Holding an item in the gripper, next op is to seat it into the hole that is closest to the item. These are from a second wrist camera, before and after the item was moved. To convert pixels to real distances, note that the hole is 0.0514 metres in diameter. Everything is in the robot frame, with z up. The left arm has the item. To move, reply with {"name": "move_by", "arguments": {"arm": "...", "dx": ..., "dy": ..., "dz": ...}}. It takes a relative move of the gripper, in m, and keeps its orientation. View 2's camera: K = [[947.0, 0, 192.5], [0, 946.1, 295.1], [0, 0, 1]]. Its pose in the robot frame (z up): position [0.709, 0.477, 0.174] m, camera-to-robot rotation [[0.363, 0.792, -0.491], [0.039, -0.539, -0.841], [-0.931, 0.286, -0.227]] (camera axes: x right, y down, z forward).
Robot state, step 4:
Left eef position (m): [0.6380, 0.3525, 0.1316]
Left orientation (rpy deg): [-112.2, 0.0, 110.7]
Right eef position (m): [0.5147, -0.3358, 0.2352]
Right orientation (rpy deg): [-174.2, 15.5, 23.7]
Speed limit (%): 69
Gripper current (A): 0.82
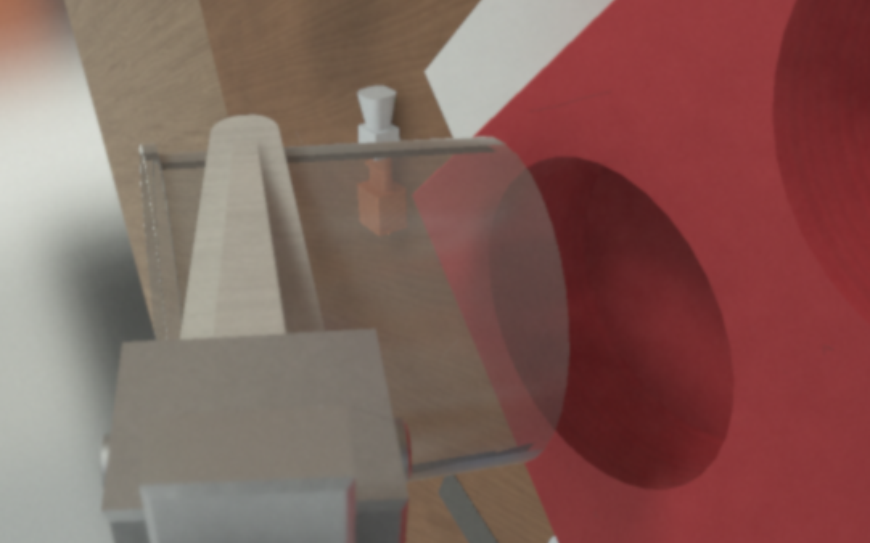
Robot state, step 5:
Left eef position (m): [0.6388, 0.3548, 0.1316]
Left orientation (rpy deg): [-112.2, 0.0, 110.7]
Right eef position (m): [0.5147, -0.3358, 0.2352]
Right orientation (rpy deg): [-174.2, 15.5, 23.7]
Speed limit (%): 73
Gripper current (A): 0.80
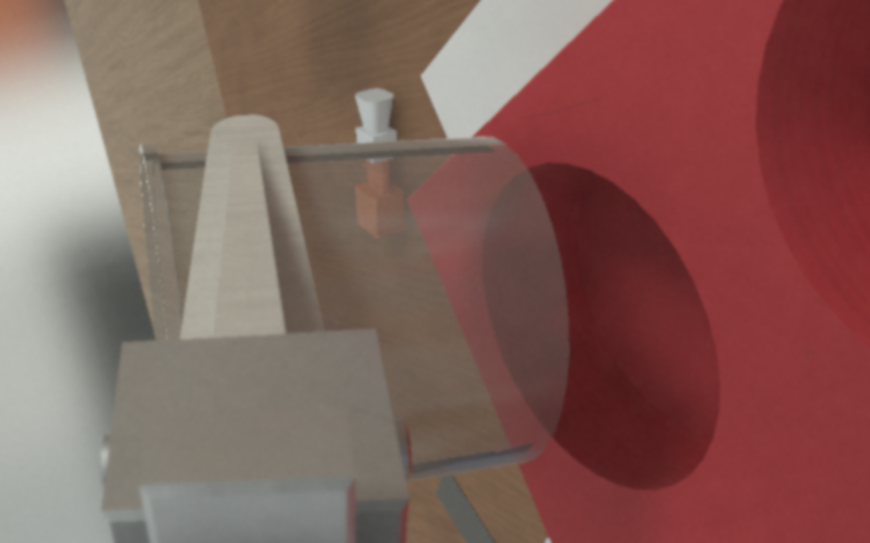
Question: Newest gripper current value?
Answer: 0.80 A
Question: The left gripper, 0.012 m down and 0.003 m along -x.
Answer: {"name": "move_by", "arguments": {"arm": "left", "dx": -0.0030, "dy": 0.0000, "dz": -0.0120}}
